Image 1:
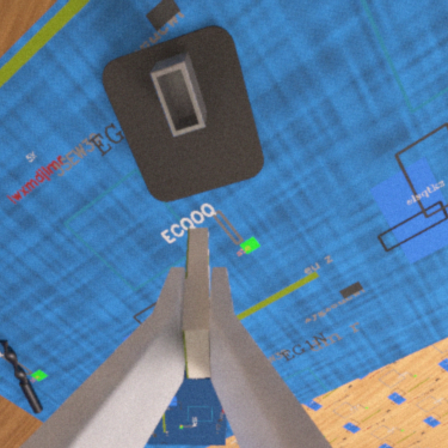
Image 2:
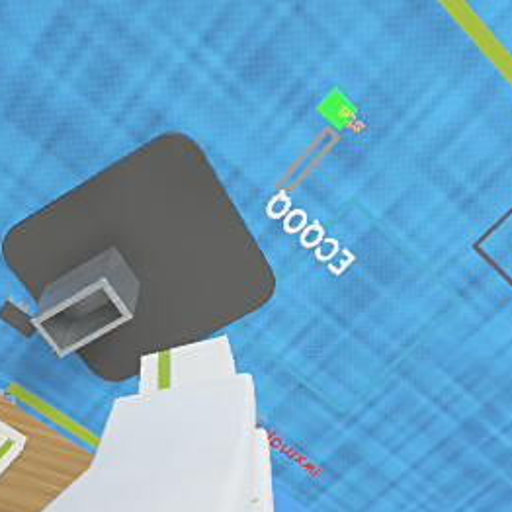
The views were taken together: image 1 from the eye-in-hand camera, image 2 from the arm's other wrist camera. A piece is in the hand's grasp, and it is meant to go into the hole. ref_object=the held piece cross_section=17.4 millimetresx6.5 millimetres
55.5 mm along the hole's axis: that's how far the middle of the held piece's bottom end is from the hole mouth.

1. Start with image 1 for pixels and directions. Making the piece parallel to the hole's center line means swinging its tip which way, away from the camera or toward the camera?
away
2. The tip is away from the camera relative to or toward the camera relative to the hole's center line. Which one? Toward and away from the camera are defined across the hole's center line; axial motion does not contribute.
away
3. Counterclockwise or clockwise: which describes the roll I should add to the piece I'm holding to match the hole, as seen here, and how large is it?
Counterclockwise, 17°.
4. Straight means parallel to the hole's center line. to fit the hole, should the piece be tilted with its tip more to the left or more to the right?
right
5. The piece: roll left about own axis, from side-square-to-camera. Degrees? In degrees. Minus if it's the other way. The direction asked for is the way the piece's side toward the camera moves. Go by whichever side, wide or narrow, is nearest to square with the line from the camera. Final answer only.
3
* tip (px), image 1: (199, 250)
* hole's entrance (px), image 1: (178, 101)
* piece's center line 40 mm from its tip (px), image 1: (197, 335)
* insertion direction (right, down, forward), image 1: [-0.02, -0.58, 0.81]
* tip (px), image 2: (188, 359)
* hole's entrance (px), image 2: (81, 319)
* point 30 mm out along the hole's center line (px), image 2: (63, 371)
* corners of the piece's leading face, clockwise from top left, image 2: (142, 356), (226, 334), (233, 362), (151, 383)
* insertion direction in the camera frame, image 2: [-0.04, -0.51, 0.86]
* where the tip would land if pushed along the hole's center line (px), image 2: (192, 262)
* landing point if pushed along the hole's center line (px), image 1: (203, 184)
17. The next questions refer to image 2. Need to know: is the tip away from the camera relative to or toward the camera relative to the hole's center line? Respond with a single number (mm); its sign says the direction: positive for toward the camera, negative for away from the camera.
23.6
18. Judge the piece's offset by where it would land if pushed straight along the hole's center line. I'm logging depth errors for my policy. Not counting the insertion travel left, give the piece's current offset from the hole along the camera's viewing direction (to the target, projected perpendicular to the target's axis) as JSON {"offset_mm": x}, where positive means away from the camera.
{"offset_mm": -23.6}
